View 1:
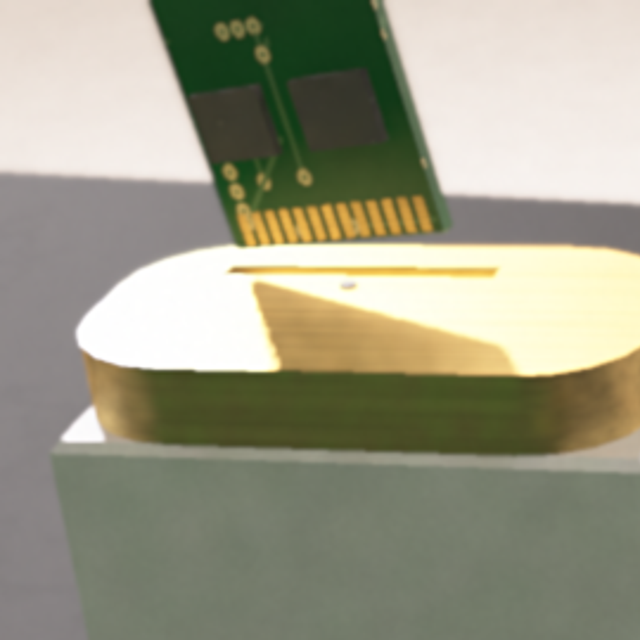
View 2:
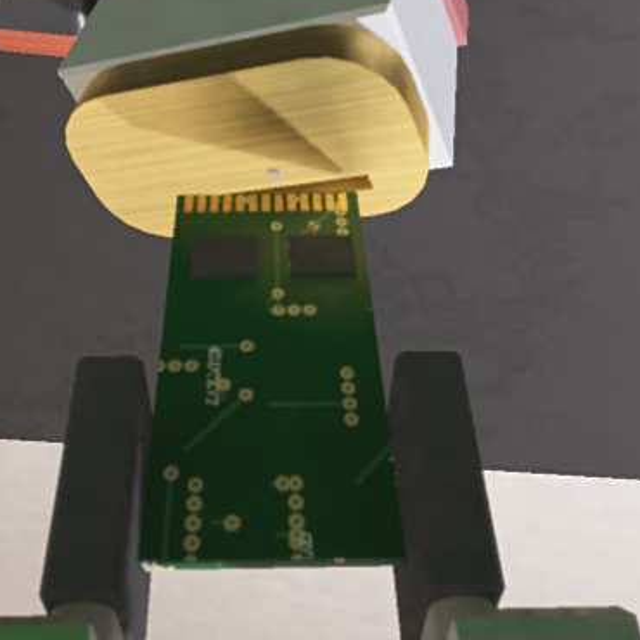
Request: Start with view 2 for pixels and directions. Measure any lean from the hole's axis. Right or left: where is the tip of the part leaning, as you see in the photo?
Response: left
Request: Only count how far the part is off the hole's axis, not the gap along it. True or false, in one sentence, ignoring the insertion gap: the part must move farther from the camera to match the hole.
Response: True, it must move farther from the camera.
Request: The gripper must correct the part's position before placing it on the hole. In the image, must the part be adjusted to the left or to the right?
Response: To the right
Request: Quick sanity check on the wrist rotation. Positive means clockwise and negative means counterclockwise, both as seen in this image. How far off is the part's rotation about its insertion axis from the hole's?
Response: 21°
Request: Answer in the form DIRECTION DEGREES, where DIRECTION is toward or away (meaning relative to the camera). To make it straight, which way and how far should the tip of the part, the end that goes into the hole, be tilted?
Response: toward 6
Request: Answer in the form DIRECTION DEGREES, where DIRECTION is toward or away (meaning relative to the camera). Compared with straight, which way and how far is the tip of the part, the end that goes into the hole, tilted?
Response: away 6
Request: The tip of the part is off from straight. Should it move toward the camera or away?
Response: toward
